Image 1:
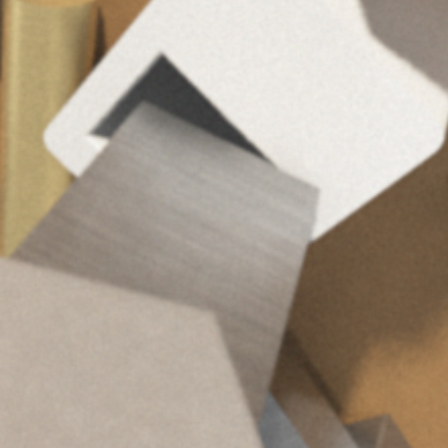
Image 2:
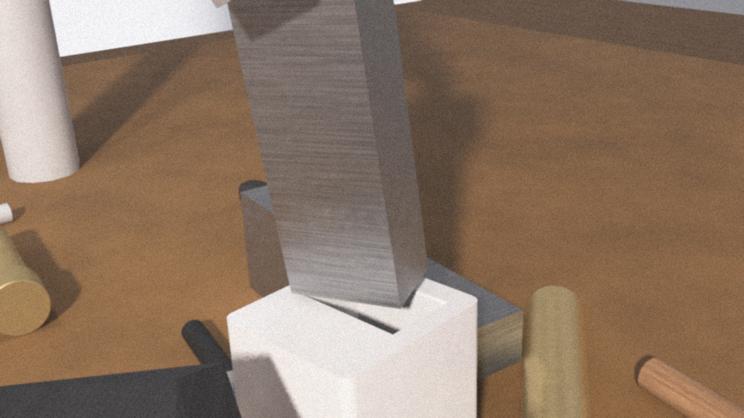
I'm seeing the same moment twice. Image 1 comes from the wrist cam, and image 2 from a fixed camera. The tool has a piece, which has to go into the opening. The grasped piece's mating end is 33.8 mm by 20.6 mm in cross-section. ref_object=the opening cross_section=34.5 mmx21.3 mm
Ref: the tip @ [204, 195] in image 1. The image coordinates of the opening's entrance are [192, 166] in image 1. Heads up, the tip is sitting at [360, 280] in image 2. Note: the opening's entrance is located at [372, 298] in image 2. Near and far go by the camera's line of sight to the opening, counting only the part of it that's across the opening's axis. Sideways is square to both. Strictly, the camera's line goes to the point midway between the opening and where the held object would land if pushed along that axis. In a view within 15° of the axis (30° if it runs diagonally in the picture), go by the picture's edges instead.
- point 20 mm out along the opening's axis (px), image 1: [154, 220]
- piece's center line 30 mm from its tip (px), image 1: [165, 269]
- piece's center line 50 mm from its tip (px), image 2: [331, 118]
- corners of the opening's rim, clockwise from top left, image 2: [303, 293], [355, 268], [444, 302], [392, 332]
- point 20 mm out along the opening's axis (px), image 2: [369, 233]
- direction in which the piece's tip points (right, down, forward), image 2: [0.14, 0.87, 0.47]
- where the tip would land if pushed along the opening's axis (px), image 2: [360, 292]
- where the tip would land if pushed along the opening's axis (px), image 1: [211, 185]
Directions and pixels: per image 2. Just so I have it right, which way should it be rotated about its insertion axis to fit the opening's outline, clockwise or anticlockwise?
Clockwise
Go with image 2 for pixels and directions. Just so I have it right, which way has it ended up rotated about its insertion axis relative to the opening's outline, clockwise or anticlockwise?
Anticlockwise
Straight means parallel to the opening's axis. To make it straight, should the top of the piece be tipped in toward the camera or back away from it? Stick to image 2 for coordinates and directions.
It should be tipped 6 degrees back away from the camera.
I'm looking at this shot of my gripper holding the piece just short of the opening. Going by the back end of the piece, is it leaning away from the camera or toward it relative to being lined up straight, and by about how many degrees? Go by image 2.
Toward the camera, 6°
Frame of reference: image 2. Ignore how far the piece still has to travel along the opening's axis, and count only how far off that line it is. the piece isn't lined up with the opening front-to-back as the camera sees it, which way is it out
back, away from the camera
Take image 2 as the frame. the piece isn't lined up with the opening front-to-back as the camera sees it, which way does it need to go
forward, toward the camera
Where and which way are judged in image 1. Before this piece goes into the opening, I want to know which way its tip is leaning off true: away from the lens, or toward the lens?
Away from the lens
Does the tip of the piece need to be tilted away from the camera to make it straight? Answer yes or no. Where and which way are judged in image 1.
no
